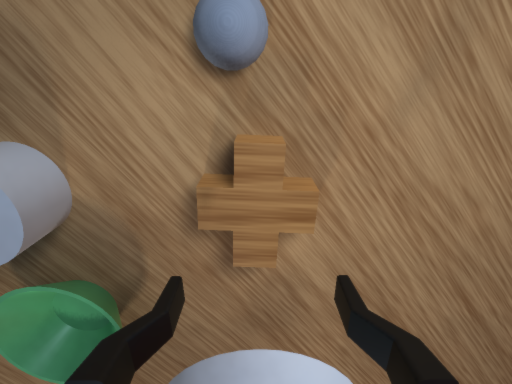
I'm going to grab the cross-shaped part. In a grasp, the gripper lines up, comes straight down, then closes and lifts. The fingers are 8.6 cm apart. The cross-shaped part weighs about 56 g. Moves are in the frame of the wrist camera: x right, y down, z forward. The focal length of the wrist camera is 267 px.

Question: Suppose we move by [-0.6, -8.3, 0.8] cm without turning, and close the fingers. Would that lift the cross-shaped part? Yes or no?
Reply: Yes

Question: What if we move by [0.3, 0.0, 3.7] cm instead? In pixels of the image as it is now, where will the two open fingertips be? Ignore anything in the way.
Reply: [201, 270] and [323, 269]

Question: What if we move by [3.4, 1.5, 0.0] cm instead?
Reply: [244, 316] and [396, 315]

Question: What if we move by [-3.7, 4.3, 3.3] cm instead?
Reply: [142, 334] and [266, 333]

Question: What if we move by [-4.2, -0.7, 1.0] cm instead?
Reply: [119, 271] and [261, 270]

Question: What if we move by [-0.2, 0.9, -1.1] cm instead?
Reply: [174, 313] and [338, 313]

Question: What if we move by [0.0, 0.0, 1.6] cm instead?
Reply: [190, 280] and [327, 279]
